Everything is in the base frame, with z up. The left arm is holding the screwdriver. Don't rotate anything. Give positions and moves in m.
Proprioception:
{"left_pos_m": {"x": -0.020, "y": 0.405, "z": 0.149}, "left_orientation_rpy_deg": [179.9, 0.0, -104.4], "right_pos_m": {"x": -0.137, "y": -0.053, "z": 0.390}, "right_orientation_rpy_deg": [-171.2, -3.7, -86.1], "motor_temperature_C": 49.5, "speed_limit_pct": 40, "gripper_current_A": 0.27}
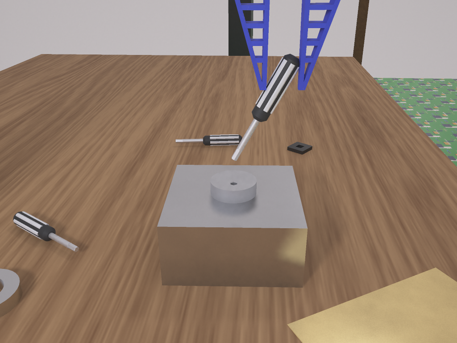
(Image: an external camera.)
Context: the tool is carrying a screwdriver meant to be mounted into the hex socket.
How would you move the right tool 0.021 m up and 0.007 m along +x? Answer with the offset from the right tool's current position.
{"x": 0.007, "y": 0.000, "z": 0.021}
